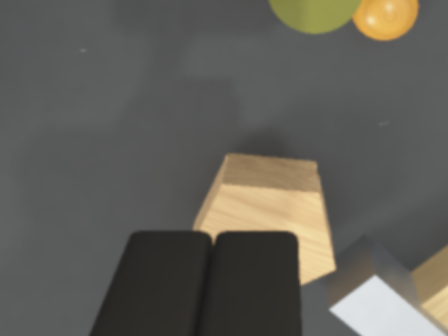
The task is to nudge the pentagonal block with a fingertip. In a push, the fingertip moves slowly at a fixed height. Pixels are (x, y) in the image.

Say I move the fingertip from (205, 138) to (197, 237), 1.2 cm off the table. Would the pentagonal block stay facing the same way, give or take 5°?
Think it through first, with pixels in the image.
In the image, it goes mostly down.
The center of mass is at (264, 224).
The push's line passes left of the center of mass.
Pushing down, left of the center of mass, turns it counterclockwise.
Answer: No
